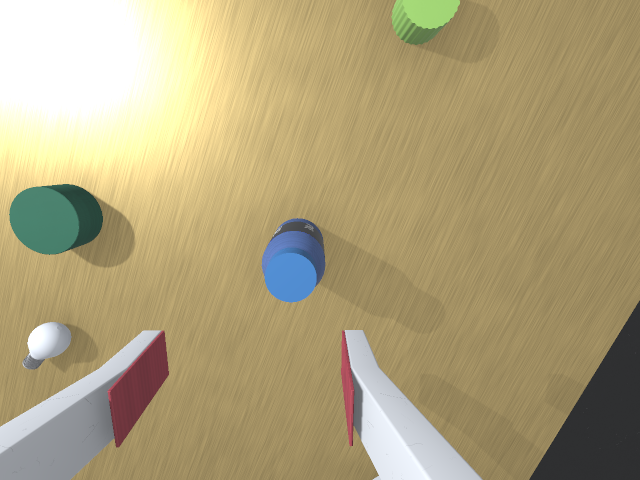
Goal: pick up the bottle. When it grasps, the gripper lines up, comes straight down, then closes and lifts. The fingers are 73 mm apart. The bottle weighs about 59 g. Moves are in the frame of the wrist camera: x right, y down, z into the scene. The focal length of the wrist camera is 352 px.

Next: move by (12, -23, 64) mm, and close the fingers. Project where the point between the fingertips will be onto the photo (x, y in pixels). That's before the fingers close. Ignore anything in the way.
(294, 280)

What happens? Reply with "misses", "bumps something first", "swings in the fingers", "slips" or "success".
success

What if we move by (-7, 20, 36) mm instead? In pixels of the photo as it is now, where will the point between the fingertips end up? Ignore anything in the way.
(254, 369)

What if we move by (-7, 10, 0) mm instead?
(237, 375)
